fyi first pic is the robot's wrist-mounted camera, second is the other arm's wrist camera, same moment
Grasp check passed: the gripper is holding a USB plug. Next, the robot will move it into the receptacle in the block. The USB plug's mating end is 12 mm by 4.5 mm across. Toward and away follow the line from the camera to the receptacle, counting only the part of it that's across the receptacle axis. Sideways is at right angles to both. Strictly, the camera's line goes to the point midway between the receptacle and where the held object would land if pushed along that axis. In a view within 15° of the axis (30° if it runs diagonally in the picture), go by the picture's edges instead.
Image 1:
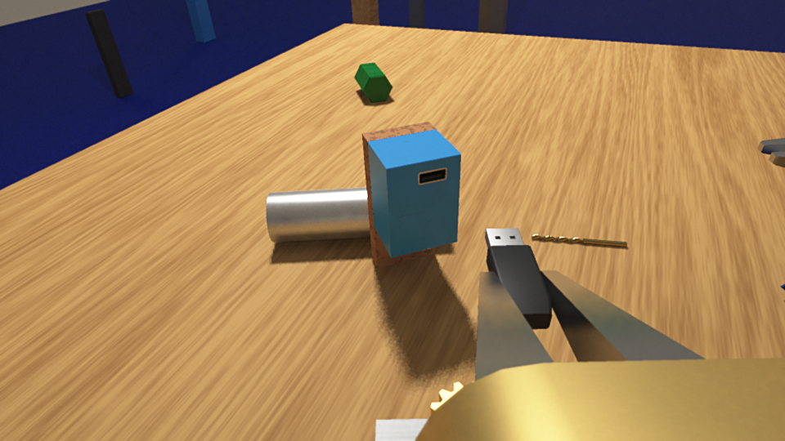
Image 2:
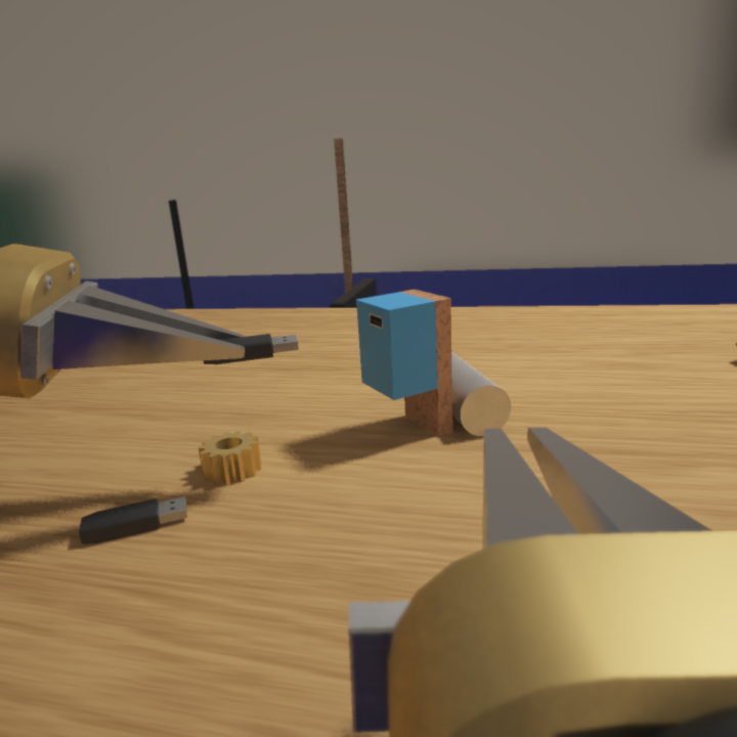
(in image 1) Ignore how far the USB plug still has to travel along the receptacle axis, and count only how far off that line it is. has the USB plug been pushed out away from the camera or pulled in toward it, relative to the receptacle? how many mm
pushed out away from the camera, 4.9 mm

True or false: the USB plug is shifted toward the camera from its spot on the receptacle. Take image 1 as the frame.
False

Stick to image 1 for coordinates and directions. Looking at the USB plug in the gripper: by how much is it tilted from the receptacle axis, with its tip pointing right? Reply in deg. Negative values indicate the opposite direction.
15

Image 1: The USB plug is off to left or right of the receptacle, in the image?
Right

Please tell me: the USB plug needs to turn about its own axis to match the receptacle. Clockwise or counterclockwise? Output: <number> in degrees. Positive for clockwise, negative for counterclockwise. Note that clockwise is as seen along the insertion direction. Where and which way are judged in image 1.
-1

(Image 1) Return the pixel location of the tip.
[501, 232]

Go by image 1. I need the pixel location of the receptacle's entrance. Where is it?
[432, 176]

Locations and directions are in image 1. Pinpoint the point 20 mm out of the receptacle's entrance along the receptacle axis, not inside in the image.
[451, 198]

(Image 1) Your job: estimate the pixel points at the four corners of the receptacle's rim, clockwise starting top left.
[419, 174], [445, 168], [445, 178], [419, 183]

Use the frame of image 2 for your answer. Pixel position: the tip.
[297, 341]

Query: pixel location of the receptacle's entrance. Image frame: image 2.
[375, 320]

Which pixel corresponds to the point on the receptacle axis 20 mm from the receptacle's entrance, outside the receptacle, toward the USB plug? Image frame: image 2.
[342, 327]

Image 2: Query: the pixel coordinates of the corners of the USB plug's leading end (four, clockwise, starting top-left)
[295, 334], [297, 340], [299, 350], [296, 342]

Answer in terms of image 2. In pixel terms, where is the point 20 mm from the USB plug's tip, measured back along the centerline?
[255, 347]

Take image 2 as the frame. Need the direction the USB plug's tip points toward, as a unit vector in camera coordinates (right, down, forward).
[0.98, -0.13, 0.17]

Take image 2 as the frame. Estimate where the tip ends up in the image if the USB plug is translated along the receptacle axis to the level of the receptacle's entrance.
[383, 324]

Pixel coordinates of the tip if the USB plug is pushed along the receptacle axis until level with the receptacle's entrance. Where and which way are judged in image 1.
[448, 174]

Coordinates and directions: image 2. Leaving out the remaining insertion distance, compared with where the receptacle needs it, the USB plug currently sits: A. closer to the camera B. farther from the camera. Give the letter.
A

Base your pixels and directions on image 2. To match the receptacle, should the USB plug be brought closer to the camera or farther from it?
Farther
